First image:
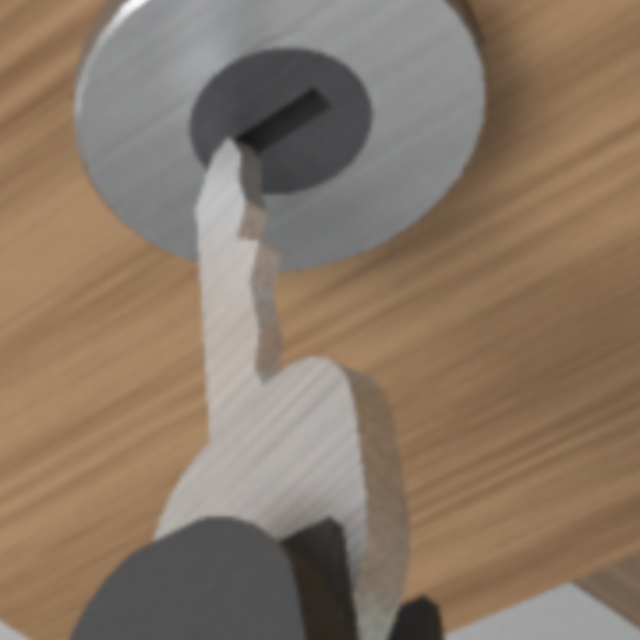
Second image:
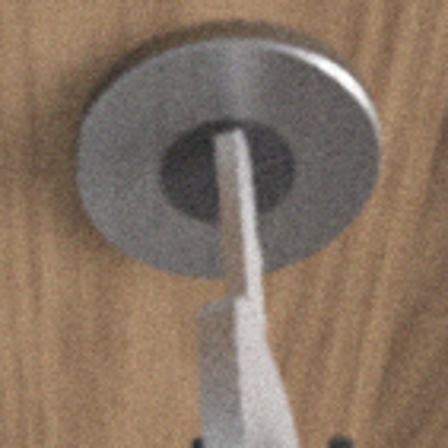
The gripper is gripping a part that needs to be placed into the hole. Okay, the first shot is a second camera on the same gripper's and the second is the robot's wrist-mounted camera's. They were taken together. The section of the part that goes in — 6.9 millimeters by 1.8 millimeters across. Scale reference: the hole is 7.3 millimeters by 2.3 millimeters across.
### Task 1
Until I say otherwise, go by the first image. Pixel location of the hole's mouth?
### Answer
(280, 124)
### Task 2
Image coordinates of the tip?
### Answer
(231, 152)
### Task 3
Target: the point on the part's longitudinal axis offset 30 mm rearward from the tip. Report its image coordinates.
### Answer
(257, 475)
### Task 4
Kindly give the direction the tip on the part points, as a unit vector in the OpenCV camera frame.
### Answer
[0.00, -0.79, 0.61]
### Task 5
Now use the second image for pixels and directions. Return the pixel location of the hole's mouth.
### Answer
(227, 173)
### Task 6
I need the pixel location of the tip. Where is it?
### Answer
(233, 140)
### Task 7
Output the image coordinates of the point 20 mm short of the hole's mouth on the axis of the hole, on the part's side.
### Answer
(239, 330)
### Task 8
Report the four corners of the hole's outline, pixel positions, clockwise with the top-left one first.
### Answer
(217, 142), (242, 142), (237, 202), (213, 202)
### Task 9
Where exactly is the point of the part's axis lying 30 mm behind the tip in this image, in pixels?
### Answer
(253, 391)
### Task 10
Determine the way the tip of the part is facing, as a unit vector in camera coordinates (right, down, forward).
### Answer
[0.00, -0.79, 0.61]
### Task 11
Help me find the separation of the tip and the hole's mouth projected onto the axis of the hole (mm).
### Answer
0.1 mm
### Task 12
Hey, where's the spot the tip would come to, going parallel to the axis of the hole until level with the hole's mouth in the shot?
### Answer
(233, 139)
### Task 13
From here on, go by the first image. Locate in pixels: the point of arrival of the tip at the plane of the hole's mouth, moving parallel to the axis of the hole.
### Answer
(231, 150)
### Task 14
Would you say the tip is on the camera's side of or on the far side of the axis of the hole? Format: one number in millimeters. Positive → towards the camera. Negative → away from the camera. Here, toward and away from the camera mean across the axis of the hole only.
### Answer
-1.8
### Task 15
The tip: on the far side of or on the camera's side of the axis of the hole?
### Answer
Far side
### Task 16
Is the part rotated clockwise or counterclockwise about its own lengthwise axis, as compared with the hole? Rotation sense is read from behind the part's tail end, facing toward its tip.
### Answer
Counterclockwise
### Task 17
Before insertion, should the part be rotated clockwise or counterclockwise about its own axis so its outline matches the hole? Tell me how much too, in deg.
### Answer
Clockwise, 19.2°
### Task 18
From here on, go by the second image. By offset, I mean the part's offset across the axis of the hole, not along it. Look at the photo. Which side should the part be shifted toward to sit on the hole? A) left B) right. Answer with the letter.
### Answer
A
